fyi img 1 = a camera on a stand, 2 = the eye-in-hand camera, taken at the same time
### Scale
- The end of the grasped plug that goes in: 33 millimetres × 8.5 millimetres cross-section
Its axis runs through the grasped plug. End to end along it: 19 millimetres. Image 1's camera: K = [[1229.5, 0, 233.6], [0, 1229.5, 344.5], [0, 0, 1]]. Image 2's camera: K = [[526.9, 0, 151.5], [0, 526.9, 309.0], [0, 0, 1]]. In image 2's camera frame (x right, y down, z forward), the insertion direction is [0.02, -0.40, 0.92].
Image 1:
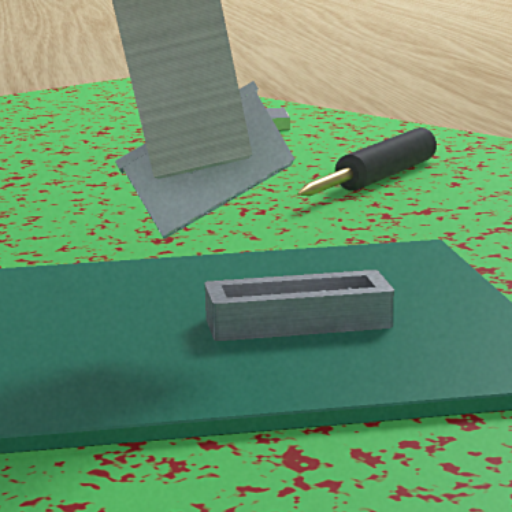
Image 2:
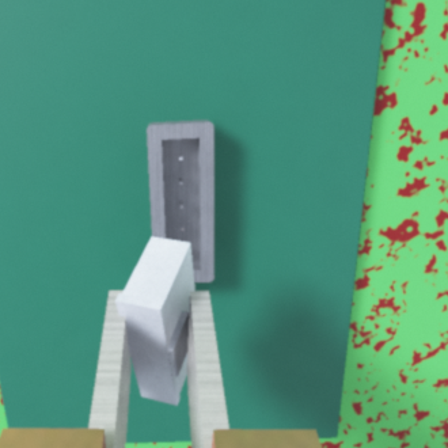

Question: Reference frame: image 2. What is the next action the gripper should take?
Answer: Tilt the grasped plug's back end 22° right and 26° towards the camera, pivoting on its leading end. Shift the grasped plug 2.9 mm right and 14.7 mm towards the camera. Then slide it straight in.

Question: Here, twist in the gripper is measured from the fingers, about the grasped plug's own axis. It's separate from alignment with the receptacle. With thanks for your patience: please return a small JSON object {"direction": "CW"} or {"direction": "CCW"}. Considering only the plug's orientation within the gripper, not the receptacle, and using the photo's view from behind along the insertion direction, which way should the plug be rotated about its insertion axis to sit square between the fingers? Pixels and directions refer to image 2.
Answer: {"direction": "CW"}

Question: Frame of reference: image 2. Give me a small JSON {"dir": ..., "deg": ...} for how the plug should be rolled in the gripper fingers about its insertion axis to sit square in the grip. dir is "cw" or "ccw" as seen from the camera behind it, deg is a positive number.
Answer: {"dir": "cw", "deg": 7}
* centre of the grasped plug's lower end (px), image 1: (228, 200)
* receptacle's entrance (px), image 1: (298, 286)
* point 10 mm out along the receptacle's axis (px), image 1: (297, 243)
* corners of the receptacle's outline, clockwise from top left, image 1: (221, 285), (366, 275), (376, 287), (226, 297)
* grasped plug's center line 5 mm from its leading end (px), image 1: (217, 180)
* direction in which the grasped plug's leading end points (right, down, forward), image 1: [0.50, 0.86, 0.03]
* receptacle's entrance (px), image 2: (182, 208)
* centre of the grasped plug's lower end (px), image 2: (178, 292)
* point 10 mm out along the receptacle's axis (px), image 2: (183, 217)
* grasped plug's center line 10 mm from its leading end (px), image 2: (164, 325)
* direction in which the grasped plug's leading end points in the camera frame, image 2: [0.34, -0.74, 0.57]
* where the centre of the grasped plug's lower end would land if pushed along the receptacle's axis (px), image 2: (176, 264)
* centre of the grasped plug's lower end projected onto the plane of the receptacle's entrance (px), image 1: (231, 288)
